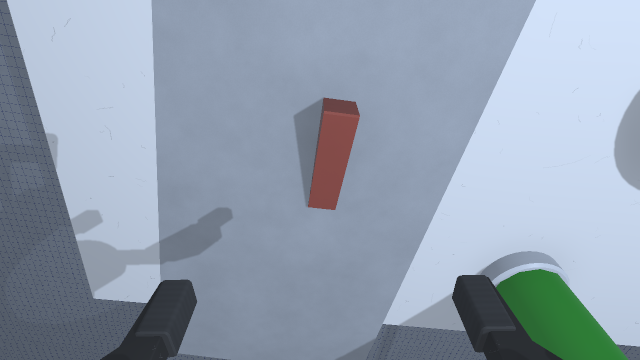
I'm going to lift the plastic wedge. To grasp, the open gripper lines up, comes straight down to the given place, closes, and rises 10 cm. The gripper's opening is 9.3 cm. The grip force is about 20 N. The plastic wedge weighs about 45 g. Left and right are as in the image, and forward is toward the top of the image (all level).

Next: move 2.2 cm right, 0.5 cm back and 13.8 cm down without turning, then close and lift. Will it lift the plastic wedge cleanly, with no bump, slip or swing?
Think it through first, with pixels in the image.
Open fingertips: [287, 145] and [416, 143]
Their height above the table: 4.3 cm
Way in: clear.
Between the pads: nothing. They close 1.3 cm short of it.
Answer: No

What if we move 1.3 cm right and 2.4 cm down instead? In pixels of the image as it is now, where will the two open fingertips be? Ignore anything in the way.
[244, 245] and [464, 242]

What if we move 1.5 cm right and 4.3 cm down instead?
[255, 219] and [453, 215]

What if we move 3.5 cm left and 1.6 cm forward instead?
[82, 258] and [358, 254]

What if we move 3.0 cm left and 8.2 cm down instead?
[188, 178] and [351, 175]

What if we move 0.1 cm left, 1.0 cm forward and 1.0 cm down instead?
[196, 250] and [448, 246]

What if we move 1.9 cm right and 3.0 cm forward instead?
[236, 223] and [533, 218]

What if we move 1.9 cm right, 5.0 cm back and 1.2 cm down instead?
[264, 345] and [464, 342]

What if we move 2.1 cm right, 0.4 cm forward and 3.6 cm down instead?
[265, 221] and [474, 217]
